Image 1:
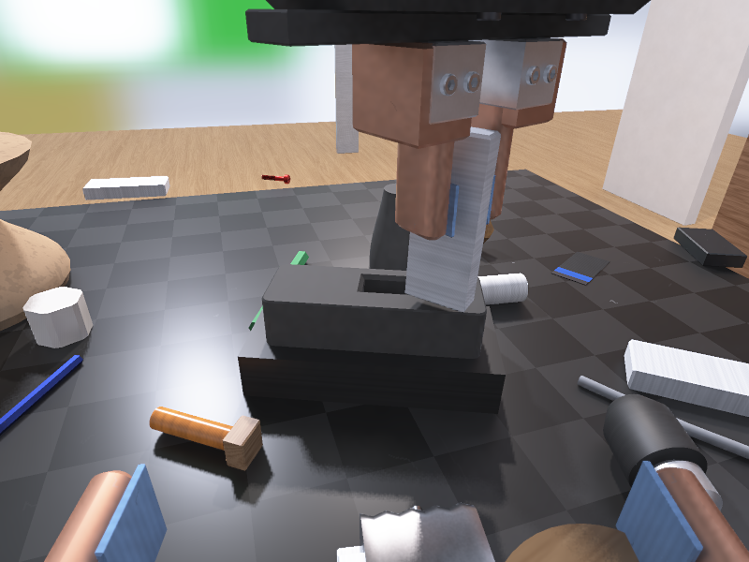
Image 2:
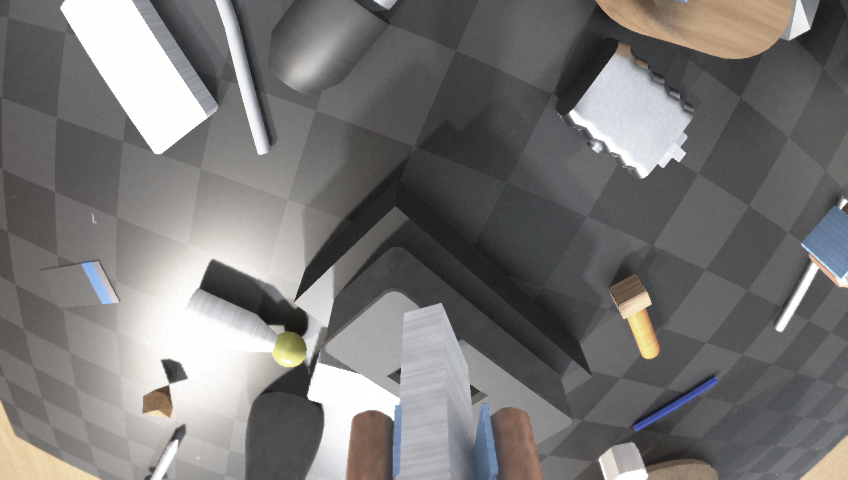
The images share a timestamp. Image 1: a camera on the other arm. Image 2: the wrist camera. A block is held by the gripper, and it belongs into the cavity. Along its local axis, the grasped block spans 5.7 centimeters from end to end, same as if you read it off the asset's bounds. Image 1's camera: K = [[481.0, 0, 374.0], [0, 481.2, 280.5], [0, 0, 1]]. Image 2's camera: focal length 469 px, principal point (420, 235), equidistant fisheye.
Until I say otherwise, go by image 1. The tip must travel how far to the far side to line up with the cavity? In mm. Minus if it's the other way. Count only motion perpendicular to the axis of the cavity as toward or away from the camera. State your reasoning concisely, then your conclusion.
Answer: Image 1: tip at (438, 298), cavity at (394, 284)
Image 2: tip at (437, 338), cavity at (439, 386)
Let g be the gap along the axis, d the offset away from image 1's camera, and s the offset to the right in image 1
s ≈ 16.3 mm
In image 1 it looks -4.3 mm out along the axis: 0.87 g + 0.49 d - 0.03 s = -4.3
In image 2 it looks 0.2 mm across the axis (right is positive): -0.77 d - 0.64 s = 0.2
Solving: g = 3.4 mm, d = -13.8 mm
Answer: 13.8

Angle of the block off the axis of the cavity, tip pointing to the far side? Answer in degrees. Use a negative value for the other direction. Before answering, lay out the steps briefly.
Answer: If it were straight, the block would be seen about 59° from end-on
It's seen about 59° from end-on
Its rear end leans 59 - 59 = 0°
Answer: 0

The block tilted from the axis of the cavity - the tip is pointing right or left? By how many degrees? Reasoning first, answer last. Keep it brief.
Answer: Tip at (438, 298)
50 mm back along its center line: (456, 152)
If it were straight, that would be at (453, 152)
The difference has a component of 3.5 px right
At about 3.45 px/mm, that's 3.5 / 3.45 = 1.0 mm
Its rear end leans asin(1.0 / 50) = 1° that way, so its tip points left
Answer: Left, 1°

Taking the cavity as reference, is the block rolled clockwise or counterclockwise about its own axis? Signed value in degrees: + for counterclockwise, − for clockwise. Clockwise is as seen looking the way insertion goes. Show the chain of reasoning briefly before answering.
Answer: Across its tip, its midline runs from (413, 290) to (465, 307)
Matched to the cavity, that would run from (410, 296) to (467, 301)
So it's rolled about 26° clockwise
Answer: -26

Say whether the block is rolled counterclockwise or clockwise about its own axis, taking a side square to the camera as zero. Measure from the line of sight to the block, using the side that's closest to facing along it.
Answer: Clockwise

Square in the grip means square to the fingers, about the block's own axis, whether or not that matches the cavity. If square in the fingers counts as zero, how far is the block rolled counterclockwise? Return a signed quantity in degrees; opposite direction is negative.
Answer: 20

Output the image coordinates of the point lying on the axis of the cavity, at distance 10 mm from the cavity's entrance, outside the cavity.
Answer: (395, 260)

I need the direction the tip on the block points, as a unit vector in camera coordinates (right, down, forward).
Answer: [-0.04, 0.87, 0.49]

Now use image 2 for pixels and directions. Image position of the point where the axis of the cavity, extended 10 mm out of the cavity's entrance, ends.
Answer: (440, 414)

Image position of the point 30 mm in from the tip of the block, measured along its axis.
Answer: (440, 438)

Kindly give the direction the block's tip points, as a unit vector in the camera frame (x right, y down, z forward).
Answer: [0.01, -0.48, 0.87]

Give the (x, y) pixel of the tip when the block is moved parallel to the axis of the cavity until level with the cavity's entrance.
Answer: (436, 329)

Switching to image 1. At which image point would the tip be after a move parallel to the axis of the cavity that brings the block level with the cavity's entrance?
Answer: (437, 307)
